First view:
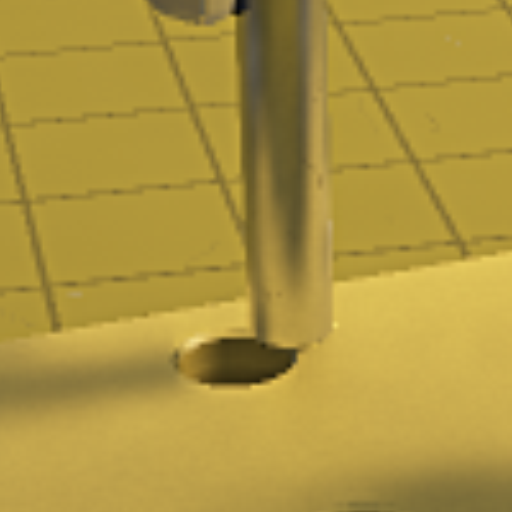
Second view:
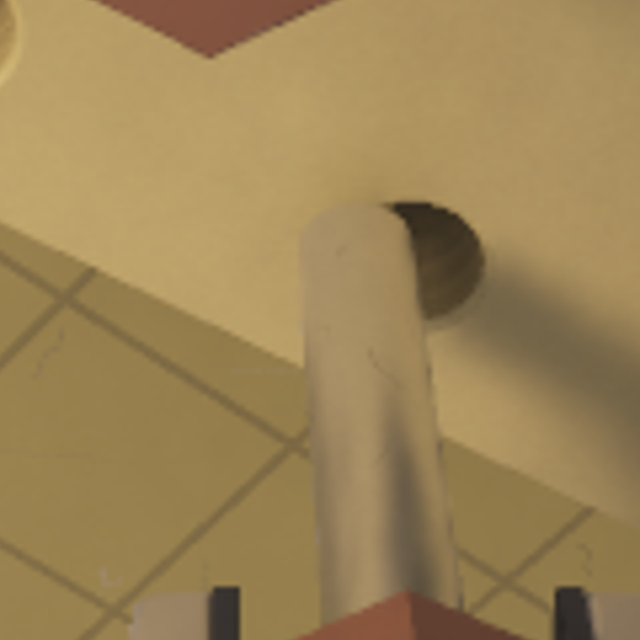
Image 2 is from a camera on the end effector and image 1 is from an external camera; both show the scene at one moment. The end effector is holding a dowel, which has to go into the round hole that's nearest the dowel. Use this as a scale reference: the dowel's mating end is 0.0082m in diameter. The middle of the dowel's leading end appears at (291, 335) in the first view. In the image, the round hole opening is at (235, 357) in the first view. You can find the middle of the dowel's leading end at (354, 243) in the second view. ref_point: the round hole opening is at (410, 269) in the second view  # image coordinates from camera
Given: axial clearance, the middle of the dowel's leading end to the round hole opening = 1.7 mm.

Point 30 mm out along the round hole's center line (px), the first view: (221, 59)
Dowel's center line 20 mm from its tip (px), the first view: (284, 140)
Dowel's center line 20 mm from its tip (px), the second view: (375, 441)
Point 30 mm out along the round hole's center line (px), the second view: (453, 584)
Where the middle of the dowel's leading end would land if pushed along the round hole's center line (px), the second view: (353, 228)
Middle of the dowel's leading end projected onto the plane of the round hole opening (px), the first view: (292, 351)
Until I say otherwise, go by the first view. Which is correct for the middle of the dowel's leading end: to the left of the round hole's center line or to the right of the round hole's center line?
Right
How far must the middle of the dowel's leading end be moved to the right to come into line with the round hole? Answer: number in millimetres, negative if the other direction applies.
-6
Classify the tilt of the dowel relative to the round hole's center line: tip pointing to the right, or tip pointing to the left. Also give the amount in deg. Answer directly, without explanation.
0°
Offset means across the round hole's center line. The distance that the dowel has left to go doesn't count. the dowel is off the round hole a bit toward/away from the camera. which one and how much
away, 1 mm
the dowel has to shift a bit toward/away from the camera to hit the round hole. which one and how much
toward, 1 mm
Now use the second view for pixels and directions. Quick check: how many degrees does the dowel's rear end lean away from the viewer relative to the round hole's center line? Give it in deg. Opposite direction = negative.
0
